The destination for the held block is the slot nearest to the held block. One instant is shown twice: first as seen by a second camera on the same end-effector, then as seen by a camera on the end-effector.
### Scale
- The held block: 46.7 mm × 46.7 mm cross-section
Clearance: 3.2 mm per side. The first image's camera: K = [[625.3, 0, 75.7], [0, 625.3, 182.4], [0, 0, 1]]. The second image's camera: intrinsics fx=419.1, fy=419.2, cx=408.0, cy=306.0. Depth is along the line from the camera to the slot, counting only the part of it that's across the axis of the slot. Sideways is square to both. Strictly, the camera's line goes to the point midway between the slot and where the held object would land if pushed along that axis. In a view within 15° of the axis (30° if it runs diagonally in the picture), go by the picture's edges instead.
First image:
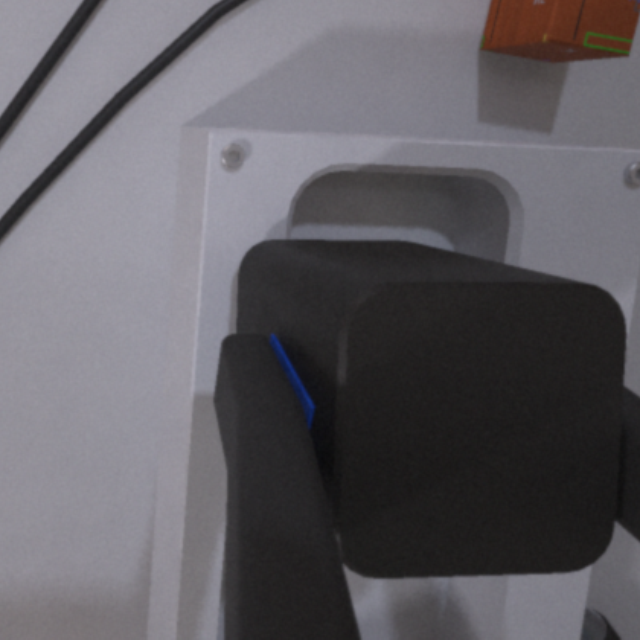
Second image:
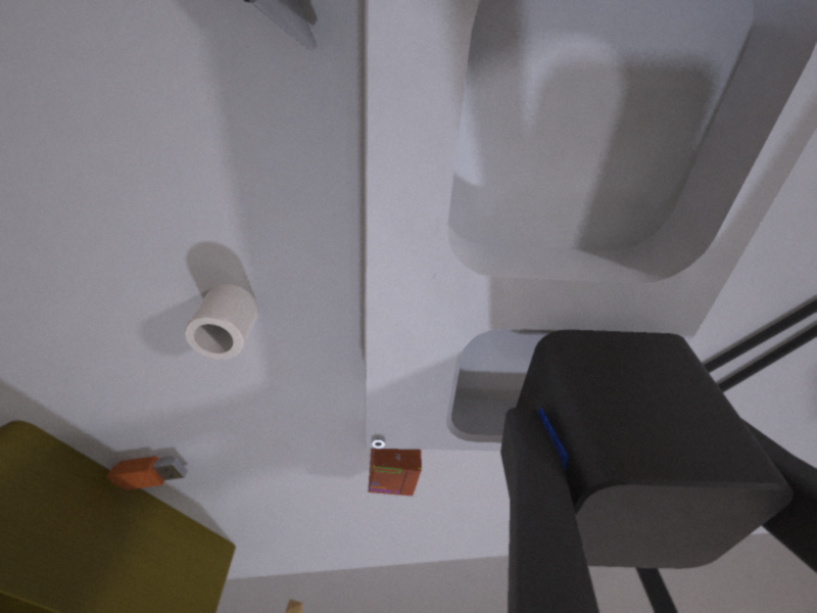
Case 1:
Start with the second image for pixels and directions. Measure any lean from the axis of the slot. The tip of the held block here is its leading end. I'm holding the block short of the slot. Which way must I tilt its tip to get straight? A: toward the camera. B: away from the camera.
B
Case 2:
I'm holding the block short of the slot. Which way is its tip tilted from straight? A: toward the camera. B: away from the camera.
A
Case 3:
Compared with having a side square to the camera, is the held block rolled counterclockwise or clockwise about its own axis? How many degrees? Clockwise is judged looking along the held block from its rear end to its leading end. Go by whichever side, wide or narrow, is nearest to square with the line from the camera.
31° clockwise
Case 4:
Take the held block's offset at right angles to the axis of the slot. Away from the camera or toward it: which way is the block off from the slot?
toward
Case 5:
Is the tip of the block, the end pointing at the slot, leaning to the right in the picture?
Yes
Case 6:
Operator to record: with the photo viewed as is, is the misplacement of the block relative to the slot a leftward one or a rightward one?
Rightward
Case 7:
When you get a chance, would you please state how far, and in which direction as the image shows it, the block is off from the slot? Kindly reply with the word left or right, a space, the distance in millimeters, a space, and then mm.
right 21.0 mm
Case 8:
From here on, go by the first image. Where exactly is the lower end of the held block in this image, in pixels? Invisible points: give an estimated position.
[333, 339]
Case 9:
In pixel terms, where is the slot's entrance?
[399, 285]
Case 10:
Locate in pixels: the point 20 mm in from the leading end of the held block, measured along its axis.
[381, 369]
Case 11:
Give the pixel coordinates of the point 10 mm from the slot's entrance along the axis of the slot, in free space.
[424, 298]
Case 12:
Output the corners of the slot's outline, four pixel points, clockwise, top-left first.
[300, 169], [522, 179], [493, 394], [280, 388]
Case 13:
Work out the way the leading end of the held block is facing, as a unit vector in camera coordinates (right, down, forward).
[-0.07, -0.05, 1.00]
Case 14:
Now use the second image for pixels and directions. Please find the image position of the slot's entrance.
[530, 392]
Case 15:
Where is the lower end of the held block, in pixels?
[593, 380]
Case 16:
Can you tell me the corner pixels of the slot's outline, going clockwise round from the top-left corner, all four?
[467, 332], [629, 338], [580, 441], [448, 438]
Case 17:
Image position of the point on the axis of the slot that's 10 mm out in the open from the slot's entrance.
[538, 414]
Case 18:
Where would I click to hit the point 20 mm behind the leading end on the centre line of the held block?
[615, 432]
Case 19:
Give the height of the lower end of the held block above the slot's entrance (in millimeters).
5.1
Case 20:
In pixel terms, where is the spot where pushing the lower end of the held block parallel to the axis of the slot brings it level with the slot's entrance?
[587, 370]
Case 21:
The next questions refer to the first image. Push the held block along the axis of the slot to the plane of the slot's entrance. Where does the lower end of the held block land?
[323, 331]
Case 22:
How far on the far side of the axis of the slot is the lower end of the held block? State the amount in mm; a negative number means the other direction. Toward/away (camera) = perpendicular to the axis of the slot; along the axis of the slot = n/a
-8.8
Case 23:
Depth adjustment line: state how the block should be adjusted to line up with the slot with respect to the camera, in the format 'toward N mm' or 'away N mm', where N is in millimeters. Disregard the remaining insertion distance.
away 8.8 mm
